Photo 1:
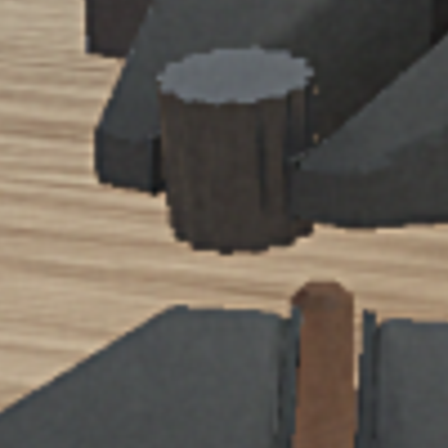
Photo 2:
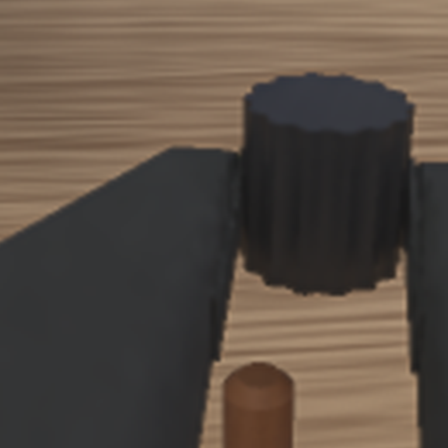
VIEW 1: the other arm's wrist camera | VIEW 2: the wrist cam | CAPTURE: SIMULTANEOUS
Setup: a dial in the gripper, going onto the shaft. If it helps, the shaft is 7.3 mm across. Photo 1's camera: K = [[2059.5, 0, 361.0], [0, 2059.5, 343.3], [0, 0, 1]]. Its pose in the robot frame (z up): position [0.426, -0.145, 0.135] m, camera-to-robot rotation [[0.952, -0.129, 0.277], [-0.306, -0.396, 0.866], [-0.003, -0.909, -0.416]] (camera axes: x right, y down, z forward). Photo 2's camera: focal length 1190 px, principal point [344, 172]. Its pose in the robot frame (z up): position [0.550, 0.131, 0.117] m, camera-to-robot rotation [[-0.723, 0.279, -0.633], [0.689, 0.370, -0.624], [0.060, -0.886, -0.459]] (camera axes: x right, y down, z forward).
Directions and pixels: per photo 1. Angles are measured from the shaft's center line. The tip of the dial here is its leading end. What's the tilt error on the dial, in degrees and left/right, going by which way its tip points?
2° right
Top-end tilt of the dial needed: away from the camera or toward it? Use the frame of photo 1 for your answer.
The top end needs tilting 3° away from the camera.
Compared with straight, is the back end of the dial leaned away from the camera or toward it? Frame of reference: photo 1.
Toward the camera
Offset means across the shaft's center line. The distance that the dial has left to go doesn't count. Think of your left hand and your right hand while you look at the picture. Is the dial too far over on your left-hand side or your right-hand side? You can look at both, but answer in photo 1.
It's too far over on the left-hand side.
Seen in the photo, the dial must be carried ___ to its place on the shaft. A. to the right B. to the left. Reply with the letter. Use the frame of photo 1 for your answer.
A
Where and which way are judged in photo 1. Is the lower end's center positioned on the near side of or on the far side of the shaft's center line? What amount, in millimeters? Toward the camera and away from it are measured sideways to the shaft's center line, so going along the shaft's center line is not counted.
Near side, 4.1 mm
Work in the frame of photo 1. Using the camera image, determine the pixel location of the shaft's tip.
[322, 286]
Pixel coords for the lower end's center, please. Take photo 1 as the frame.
[244, 222]
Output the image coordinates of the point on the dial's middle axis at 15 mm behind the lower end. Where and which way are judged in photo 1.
[236, 92]
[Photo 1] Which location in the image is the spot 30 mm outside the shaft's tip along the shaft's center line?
[319, 26]
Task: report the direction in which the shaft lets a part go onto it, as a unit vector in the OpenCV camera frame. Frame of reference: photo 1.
[0.00, 0.91, 0.42]
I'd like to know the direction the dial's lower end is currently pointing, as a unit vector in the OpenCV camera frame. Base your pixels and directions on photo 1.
[0.03, 0.88, 0.47]
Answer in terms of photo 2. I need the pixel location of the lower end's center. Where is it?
[320, 257]
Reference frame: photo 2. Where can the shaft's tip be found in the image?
[259, 375]
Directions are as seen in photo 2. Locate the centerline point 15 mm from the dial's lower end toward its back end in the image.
[328, 119]
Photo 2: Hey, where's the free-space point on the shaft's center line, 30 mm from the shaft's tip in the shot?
[268, 99]
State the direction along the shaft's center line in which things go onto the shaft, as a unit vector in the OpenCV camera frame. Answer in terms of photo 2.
[-0.06, 0.89, 0.46]
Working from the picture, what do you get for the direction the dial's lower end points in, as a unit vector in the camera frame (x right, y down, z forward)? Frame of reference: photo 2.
[-0.06, 0.92, 0.40]
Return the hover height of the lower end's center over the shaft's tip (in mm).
9.4 mm
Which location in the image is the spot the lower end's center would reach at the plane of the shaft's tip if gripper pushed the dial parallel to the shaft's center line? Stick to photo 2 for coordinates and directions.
[315, 333]
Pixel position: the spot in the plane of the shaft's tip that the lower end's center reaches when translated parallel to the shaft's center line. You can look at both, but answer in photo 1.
[247, 302]
